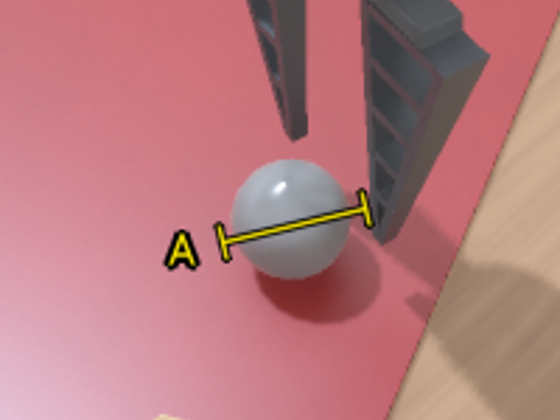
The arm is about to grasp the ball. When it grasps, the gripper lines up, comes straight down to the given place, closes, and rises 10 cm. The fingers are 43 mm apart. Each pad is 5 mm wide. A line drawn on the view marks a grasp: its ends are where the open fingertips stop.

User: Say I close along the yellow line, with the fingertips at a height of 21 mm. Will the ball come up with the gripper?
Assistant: Yes.
